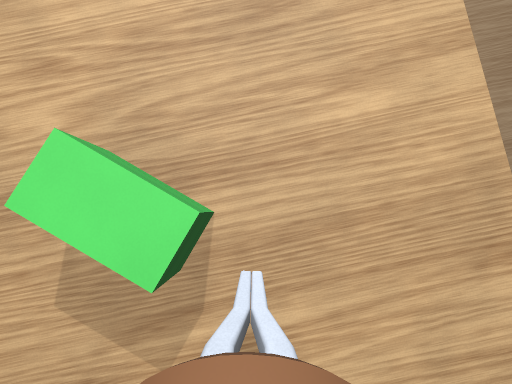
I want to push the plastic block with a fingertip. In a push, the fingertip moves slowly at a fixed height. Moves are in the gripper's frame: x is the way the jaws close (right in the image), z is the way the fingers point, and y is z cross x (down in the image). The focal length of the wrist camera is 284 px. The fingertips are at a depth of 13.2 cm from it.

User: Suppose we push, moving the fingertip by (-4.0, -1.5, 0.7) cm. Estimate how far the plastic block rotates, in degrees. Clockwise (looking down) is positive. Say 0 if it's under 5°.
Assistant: 7
